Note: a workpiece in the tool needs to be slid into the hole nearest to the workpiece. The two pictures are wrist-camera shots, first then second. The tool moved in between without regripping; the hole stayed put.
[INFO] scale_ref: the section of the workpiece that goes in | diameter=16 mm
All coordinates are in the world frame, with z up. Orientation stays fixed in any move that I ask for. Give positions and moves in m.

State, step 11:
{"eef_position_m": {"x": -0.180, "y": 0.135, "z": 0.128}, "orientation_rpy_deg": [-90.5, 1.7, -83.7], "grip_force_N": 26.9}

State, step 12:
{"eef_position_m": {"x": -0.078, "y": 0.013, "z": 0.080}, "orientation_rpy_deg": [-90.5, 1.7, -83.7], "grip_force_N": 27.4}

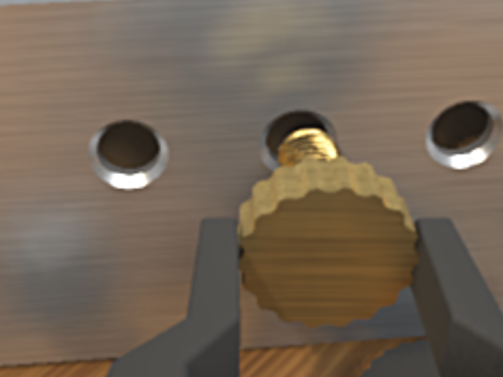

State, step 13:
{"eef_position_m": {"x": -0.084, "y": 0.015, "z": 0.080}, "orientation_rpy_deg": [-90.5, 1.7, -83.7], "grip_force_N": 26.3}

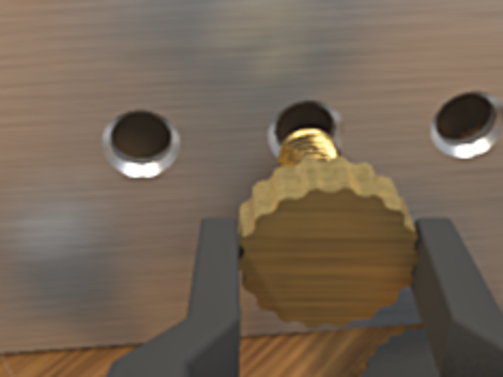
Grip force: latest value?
26.3 N

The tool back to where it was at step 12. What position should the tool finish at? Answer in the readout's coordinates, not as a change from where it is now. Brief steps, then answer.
Now at {"x": -0.084, "y": 0.015, "z": 0.080}
Move by {"x": 0.006, "y": -0.002, "z": 0.000}
x: -0.084 + 0.006 = -0.078
y: 0.015 - 0.002 = 0.013
z: 0.080 + 0.000 = 0.080
Answer: {"x": -0.078, "y": 0.013, "z": 0.080}

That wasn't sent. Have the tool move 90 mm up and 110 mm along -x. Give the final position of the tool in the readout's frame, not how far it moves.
{"x": -0.194, "y": 0.015, "z": 0.170}
